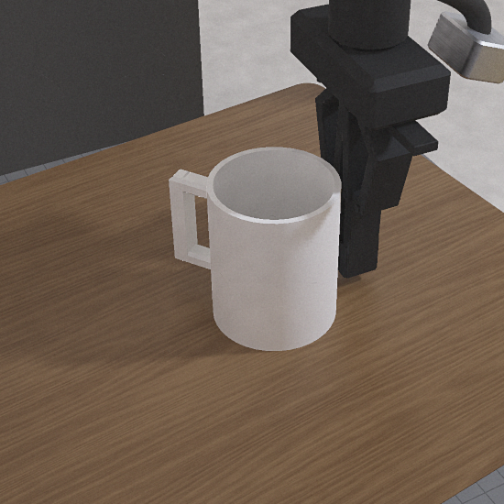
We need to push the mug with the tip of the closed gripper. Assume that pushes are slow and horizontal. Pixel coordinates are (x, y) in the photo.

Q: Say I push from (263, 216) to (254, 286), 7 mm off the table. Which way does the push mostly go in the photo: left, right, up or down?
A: down

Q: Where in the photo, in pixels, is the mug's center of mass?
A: (264, 254)

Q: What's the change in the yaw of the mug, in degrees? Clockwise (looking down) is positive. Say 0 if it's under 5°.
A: -8
